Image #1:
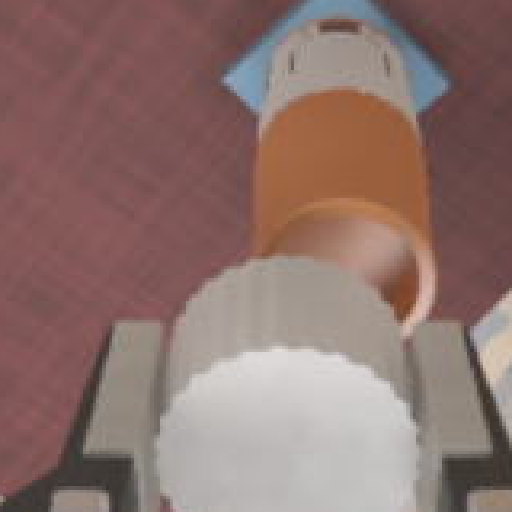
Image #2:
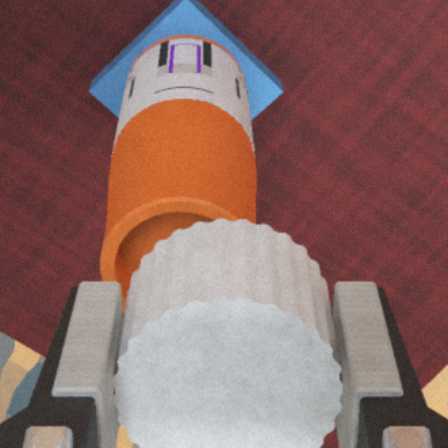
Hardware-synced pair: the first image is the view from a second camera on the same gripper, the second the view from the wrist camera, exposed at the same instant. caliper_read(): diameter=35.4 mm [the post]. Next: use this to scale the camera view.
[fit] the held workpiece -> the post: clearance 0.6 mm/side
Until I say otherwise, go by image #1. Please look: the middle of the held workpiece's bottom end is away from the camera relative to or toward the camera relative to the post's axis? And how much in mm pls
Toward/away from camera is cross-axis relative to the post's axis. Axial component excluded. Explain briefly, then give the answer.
Image #1: leading end at (287, 356), post at (344, 283)
Image #2: leading end at (228, 306), post at (179, 268)
Let g be the gap along the axis, d the offset away from image #1's camera, and s the offset to the right in image #1
s ≈ -10.2 mm
In image #1 it looks 12.3 mm out along the axis: 0.53 g + 0.85 d + 0.04 s = 12.3
In image #2 it looks 7.2 mm out along the axis: 0.55 g - 0.84 d + 0.05 s = 7.2
Solving: g = 18.9 mm, d = 3.2 mm
Answer: away, 3.2 mm

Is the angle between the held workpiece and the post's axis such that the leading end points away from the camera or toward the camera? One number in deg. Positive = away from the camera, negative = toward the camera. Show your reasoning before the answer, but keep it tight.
Leading end at (287, 356)
20 mm back along its center line: (287, 433)
If it were straight, that would be at (284, 433)
The difference has a component of 0.1 px toward the camera
At about 5.13 px/mm, that's 0.1 / 5.13 = 0.0 mm
Its tail end leans asin(0.0 / 20) = 0° that way
Answer: 0
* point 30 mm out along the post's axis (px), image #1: (347, 382)
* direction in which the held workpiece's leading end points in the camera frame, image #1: [0.00, -0.38, 0.93]
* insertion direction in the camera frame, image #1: [0.03, -0.38, 0.92]
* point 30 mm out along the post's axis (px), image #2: (176, 355)
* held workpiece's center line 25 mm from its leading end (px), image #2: (228, 390)
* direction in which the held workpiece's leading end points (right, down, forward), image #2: [0.00, -0.38, 0.93]
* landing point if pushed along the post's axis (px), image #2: (225, 255)
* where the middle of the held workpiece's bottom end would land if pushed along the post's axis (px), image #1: (290, 297)
